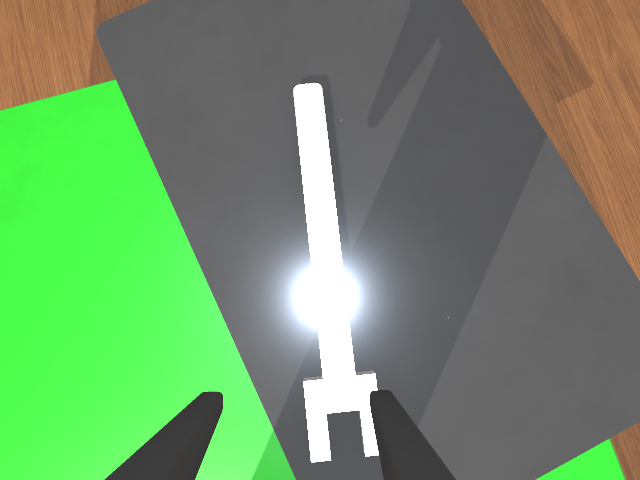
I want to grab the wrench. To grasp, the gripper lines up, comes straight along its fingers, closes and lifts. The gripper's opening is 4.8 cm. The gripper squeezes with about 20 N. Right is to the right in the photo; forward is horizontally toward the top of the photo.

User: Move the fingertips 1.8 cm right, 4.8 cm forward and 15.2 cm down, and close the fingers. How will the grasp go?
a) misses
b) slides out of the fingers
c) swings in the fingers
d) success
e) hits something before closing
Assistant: d
